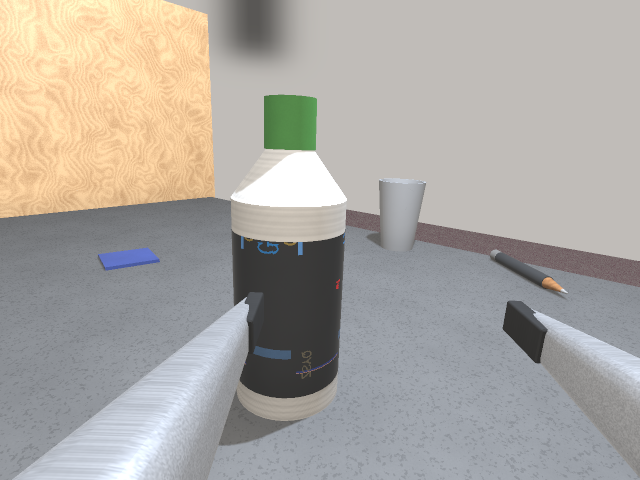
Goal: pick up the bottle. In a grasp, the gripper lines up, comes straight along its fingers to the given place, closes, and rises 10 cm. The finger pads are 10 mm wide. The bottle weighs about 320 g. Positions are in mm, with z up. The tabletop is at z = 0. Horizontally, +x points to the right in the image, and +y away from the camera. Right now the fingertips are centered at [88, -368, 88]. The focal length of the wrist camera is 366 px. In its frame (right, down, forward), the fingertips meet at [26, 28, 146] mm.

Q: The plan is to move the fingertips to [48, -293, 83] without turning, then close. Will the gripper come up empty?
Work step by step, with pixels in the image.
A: Open fingertips: [215, 257] and [375, 263]
Their height above the table: 83 mm
Way in: clear.
The fingers overlap it by 36 mm from their tips.
Width at the pads: 64 mm
Once gripped, the pads press on it head-on.
Weight: about 320 g
Center of mass: [288, 281]
The pads can hold that.
Answer: No.

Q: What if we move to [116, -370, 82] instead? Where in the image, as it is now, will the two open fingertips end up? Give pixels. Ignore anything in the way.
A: [333, 325] and [573, 332]

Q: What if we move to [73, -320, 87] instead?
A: [250, 268] and [432, 274]

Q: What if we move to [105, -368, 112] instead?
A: [309, 252] and [560, 260]

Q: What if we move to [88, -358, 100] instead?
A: [267, 270] and [496, 278]

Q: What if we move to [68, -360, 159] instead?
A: [212, 121] and [471, 129]

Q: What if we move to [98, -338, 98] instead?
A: [295, 260] and [497, 267]

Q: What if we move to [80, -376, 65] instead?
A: [241, 368] and [484, 376]
